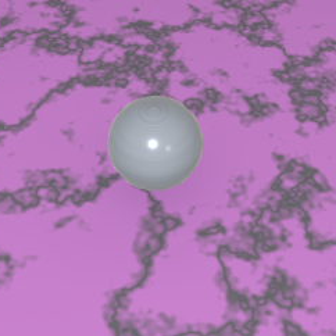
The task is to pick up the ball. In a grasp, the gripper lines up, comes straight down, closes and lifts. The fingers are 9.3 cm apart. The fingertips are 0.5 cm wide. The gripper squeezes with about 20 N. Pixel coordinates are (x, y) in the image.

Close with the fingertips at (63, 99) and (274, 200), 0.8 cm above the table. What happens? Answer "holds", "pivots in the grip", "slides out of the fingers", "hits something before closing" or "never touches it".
holds
